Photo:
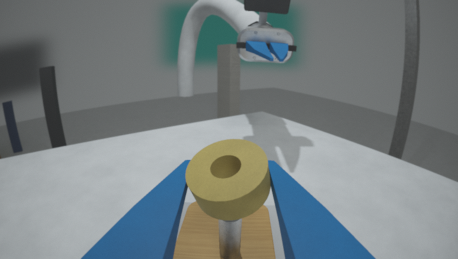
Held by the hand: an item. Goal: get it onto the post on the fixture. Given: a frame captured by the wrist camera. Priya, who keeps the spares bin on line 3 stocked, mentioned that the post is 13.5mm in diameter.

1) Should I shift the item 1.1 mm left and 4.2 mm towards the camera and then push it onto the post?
No. That move goes the wrong way. Swing the item's rear end 11.8° right and 18.2° away from the camera, pivoting on its bottom. Move the item 1.1 mm left and 4.2 mm away from the camera. Then guide it straight on.
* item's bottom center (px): (232, 187)
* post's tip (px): (230, 214)
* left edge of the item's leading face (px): (196, 191)
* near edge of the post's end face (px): (230, 222)
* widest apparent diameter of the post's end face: 24 px
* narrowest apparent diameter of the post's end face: 15 px
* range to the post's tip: 12.6 cm
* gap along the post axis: 21.2 mm
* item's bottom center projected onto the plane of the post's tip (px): (232, 219)
